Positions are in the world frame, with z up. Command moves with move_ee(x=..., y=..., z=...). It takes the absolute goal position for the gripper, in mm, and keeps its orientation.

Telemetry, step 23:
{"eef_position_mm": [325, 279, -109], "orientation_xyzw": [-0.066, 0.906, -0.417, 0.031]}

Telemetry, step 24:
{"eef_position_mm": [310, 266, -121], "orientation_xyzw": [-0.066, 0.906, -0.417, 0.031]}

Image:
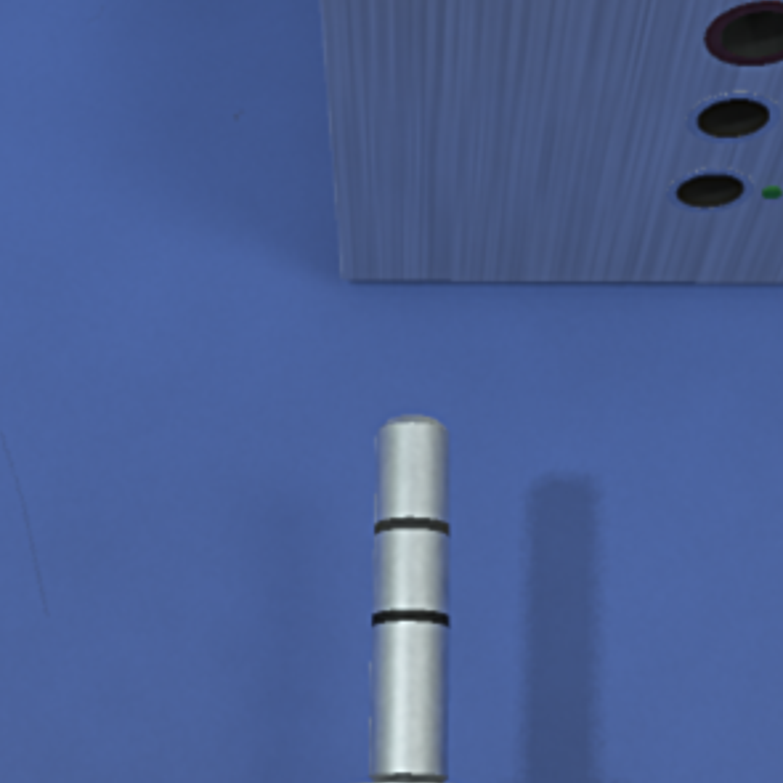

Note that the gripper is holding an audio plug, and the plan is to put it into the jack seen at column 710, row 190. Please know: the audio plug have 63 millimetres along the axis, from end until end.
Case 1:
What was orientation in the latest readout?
[-0.066, 0.906, -0.417, 0.031]
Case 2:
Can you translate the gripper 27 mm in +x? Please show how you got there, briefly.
Now at [310, 266, -121]
Move by [27, 0, 0]
x: 310 + 27 = 337
y: 266 + 0 = 266
z: -121 + 0 = -121
=> move_ee(x=337, y=266, z=-121)
